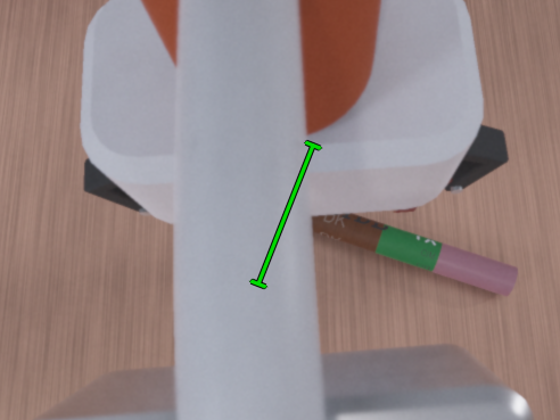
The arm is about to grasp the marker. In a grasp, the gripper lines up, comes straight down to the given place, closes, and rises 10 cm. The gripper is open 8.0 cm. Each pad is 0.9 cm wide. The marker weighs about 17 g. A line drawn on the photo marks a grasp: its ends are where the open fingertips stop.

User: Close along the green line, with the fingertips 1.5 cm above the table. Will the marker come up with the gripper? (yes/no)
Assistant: no
